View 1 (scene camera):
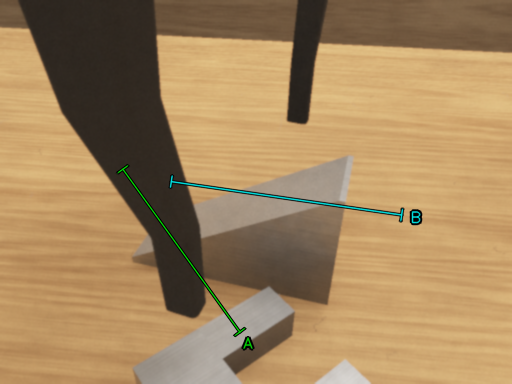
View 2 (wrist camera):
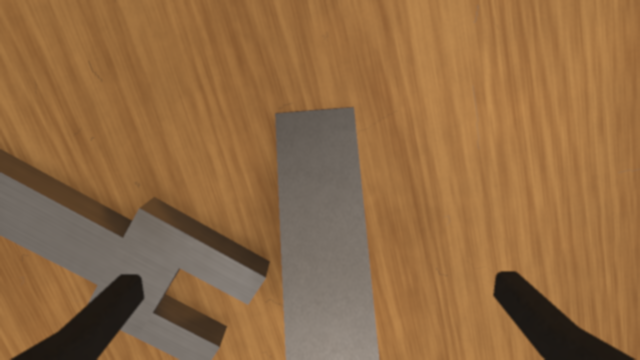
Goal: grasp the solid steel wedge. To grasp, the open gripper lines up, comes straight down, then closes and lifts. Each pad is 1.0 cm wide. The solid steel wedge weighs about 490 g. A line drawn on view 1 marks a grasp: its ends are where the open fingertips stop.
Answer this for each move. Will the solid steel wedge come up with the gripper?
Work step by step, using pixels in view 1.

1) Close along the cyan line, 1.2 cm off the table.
Open fingertips: (171, 181) and (401, 215)
Way in: clear.
Between the pads: nothing. They close 1.1 cm to the side of it.
Answer: No.
